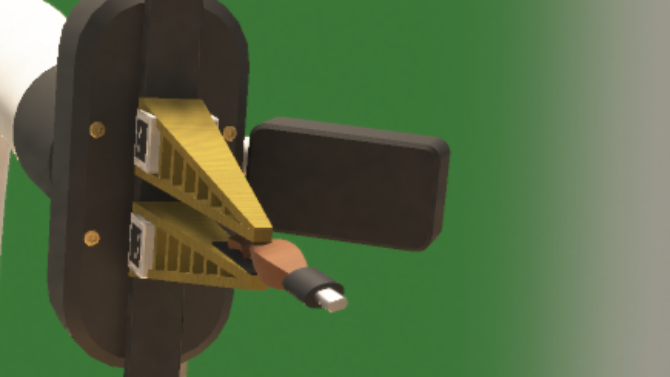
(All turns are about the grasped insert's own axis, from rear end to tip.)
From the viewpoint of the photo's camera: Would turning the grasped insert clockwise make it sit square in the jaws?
yes
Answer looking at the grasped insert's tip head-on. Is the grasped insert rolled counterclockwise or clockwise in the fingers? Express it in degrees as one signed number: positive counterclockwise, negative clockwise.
17
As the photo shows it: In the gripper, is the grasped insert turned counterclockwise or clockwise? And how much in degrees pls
17° counterclockwise
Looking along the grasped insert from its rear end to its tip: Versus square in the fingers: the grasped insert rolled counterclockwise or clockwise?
clockwise
